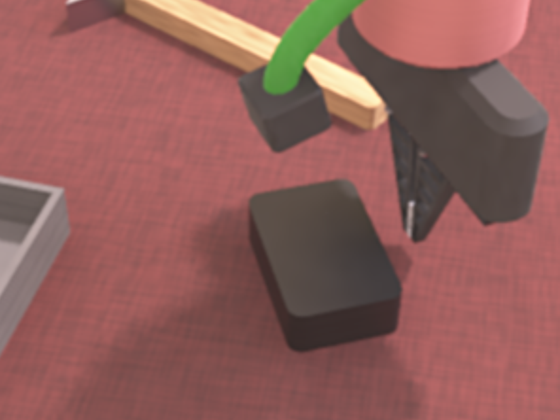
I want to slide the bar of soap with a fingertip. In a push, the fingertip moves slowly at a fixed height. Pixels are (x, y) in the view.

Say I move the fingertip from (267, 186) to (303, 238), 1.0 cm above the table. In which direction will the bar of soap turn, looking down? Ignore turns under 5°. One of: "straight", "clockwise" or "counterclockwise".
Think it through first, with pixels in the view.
In the view, it goes mostly down.
The center of mass is at (322, 261). Projected to the push's height, it's at (321, 266).
The push's line passes through the center of mass.
Pushing down, through the center of mass, slides it with almost no turn.
Answer: straight
